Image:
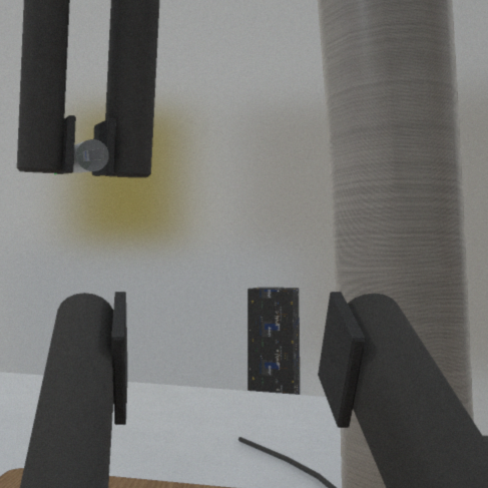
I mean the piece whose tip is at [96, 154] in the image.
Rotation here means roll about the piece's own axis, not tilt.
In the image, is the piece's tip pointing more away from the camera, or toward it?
Toward
